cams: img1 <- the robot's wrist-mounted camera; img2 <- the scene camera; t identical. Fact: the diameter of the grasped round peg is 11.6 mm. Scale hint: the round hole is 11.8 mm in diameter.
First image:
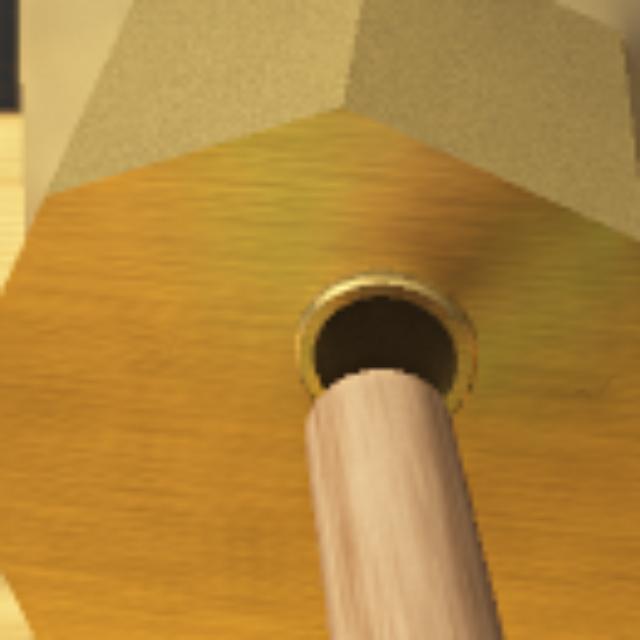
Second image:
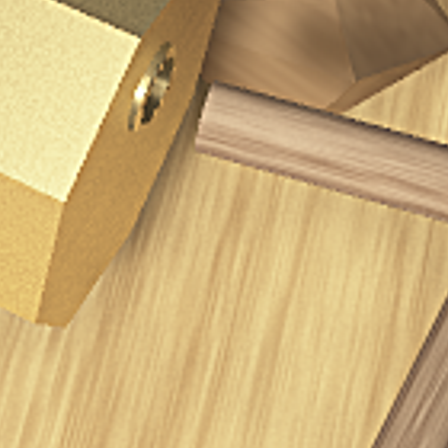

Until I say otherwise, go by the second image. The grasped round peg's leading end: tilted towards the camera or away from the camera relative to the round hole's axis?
towards

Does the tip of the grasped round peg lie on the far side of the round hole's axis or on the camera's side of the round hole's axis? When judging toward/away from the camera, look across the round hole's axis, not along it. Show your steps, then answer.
The second image: leading end at [205, 115], round hole at [158, 90]
The first image: leading end at [379, 433], round hole at [385, 360]
Let g be the gap along the axis, d the offset away from the second image's camera, and s the offset downward in the second image
s ≈ 0.6 mm
In the second image it looks 8.4 mm out along the axis: 0.98 g + 0.18 d = 8.4
In the first image it looks 5.7 mm out along the axis: 0.53 g + 0.74 d + 0.42 s = 5.7
Solving: g = 8.3 mm, d = 1.4 mm
=> far side

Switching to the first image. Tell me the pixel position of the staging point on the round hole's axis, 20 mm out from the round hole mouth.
[368, 507]

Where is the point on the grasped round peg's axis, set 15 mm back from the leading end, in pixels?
[400, 553]

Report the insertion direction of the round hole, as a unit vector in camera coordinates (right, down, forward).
[0.16, -0.33, 0.93]

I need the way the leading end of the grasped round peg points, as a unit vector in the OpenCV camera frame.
[0.00, -0.33, 0.94]

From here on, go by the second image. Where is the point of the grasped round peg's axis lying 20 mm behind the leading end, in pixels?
[328, 150]

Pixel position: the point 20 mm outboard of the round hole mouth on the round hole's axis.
[273, 142]

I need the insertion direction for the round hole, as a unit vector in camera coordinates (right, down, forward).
[-0.90, -0.38, 0.23]

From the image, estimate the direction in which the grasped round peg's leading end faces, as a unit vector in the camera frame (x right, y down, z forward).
[-0.96, -0.25, 0.15]

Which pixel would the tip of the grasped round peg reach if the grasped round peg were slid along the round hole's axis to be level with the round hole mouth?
[158, 94]

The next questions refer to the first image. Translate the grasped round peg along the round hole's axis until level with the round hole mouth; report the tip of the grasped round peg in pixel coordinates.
[385, 376]

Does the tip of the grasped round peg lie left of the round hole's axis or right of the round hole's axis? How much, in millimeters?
0.2 mm right
